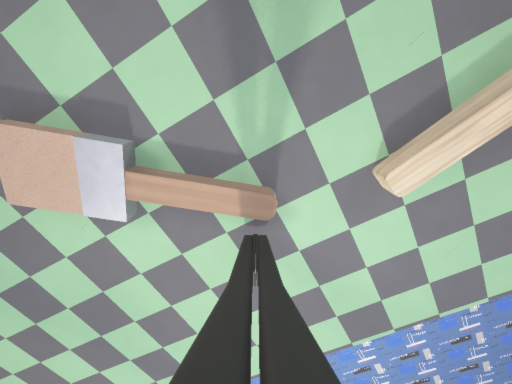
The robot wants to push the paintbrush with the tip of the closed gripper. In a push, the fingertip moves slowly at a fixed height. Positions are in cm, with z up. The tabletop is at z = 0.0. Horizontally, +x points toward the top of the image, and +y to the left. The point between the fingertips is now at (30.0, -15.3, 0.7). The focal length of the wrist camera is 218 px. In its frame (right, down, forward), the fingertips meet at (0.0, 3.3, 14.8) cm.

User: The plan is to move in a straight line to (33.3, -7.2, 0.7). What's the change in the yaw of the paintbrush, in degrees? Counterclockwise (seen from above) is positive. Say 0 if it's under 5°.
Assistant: 0

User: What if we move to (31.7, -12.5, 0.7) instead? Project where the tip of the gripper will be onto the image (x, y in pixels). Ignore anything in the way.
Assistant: (211, 219)

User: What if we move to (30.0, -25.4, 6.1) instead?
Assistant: (478, 310)
